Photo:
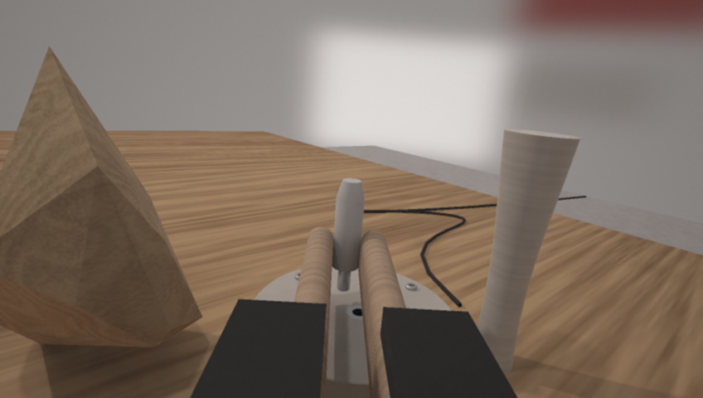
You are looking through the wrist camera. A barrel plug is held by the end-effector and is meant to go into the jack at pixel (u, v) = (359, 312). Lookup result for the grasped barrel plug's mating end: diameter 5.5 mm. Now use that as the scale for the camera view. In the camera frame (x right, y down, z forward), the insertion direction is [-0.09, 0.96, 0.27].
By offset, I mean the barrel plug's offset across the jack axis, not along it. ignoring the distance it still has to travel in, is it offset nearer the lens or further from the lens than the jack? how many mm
further from the lens, 7 mm

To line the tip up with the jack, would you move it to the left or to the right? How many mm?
right, 7 mm

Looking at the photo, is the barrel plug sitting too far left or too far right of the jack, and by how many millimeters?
Too far left, 7 mm
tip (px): (343, 289)
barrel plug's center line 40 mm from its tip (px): (350, 197)
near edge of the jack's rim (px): (358, 316)
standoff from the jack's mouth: 6 mm
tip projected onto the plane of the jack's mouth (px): (342, 301)
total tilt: 0.8°
